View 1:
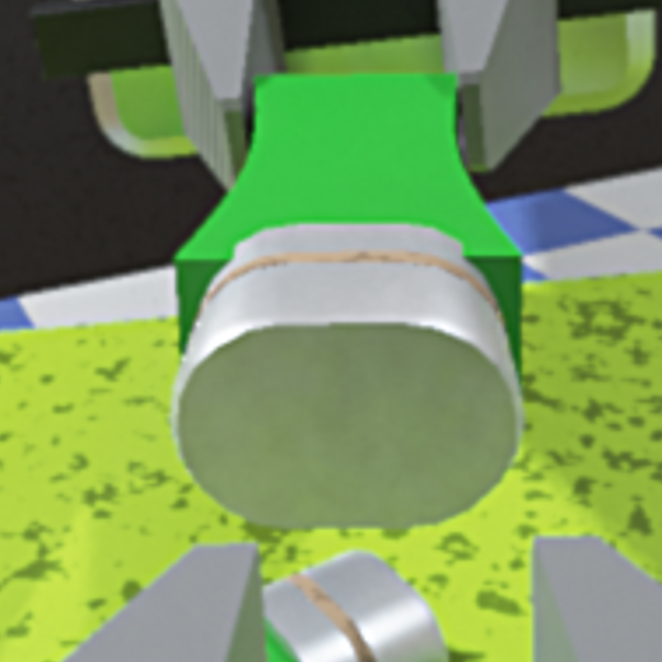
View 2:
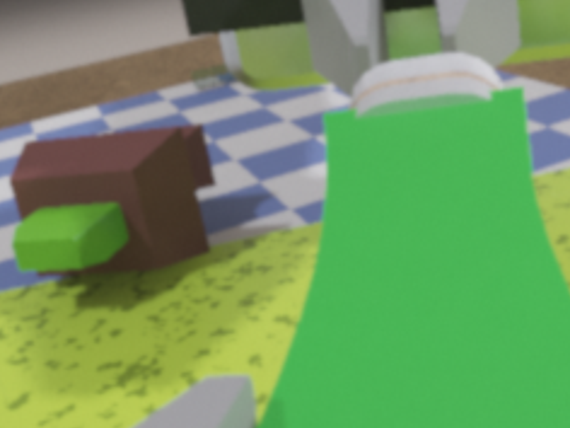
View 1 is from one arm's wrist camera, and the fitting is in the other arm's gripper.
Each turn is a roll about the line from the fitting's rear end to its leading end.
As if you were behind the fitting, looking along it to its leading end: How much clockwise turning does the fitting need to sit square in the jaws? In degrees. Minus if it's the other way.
6
